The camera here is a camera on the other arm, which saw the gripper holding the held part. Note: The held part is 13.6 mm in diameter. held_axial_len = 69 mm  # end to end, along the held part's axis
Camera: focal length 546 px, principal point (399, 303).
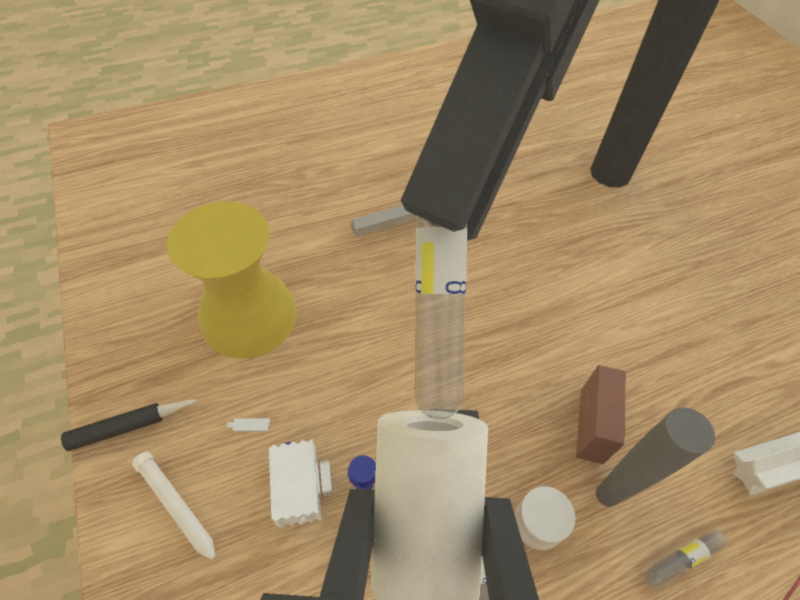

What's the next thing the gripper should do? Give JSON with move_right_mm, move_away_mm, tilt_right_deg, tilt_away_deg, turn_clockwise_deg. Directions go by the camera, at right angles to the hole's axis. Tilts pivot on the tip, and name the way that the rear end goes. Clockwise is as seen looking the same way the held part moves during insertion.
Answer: {"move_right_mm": -1.7, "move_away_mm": 4.5, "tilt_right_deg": 2, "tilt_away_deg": 2, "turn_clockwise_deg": 0}
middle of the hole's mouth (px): (432, 422)
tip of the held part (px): (438, 418)
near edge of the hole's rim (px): (432, 429)
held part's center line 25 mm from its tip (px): (440, 327)
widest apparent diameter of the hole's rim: 52 px
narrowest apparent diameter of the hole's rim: 13 px
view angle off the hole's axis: 76°
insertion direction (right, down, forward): [-0.04, 1.00, 0.03]
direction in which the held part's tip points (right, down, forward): [-0.01, 1.00, 0.06]
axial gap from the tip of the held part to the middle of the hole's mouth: 0.003 m
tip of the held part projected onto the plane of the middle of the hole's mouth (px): (438, 427)
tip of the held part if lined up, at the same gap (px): (432, 413)
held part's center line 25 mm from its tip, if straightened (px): (442, 327)
